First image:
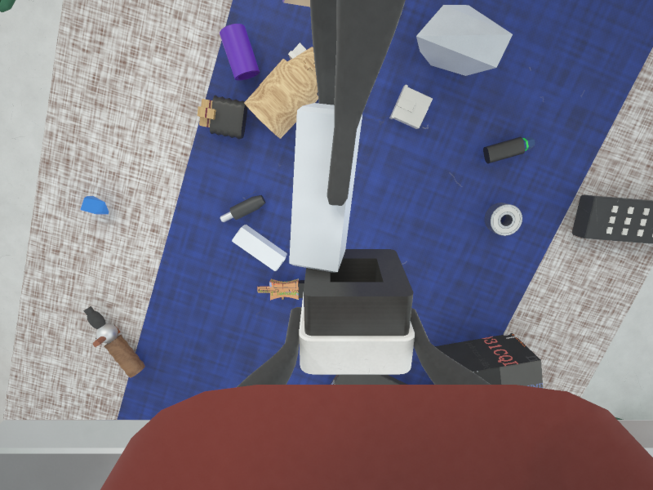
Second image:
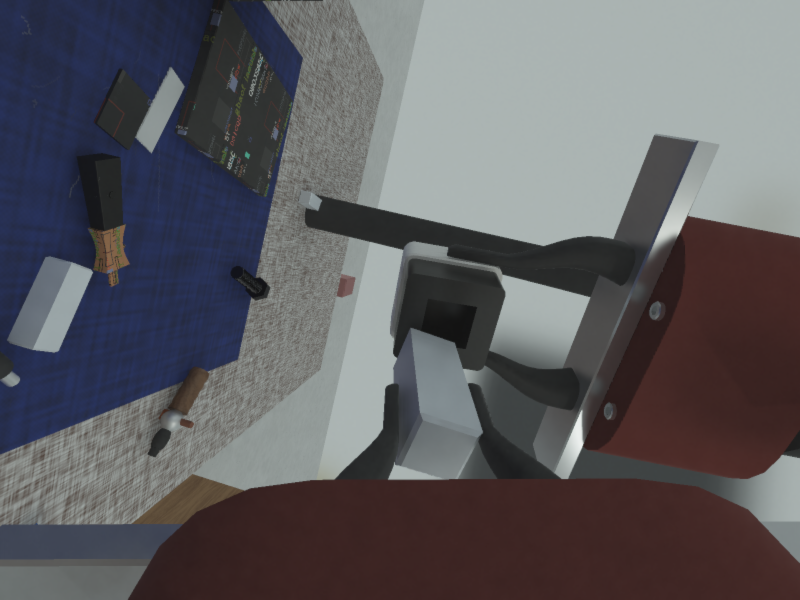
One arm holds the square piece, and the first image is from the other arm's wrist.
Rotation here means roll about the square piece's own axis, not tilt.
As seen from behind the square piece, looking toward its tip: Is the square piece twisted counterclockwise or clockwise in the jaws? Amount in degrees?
clockwise, 21.5 deg
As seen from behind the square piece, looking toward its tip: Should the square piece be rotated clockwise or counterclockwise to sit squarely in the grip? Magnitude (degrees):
counterclockwise, 21.5 deg
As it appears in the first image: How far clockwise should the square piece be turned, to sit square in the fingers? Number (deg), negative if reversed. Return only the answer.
-21.5
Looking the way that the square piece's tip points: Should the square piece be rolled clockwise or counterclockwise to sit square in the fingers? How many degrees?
counterclockwise, 21.5 deg
